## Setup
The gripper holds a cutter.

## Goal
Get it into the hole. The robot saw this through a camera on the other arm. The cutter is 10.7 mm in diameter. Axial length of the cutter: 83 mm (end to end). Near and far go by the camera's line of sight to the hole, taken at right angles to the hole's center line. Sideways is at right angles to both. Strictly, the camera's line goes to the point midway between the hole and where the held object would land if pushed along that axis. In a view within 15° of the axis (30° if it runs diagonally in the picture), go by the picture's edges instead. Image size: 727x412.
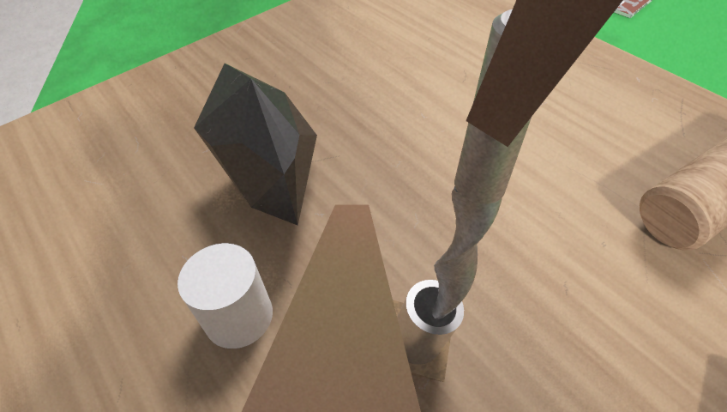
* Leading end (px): [444, 304]
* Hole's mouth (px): [435, 306]
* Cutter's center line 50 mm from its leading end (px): [483, 173]
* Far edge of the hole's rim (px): [445, 290]
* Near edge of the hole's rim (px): [424, 322]
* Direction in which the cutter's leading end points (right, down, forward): [-0.04, 0.68, 0.73]

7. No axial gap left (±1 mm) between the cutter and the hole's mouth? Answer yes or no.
Yes
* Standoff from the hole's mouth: 0.5 mm
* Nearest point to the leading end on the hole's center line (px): [435, 305]
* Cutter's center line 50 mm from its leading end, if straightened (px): [513, 194]
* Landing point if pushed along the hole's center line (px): [443, 305]

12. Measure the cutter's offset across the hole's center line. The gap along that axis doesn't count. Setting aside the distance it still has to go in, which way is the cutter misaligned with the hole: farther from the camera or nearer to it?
Farther

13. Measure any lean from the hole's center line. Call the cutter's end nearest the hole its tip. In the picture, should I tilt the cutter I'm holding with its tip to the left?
Yes

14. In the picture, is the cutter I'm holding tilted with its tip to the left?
No

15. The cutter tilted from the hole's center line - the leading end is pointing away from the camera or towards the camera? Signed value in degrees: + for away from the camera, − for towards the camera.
-2
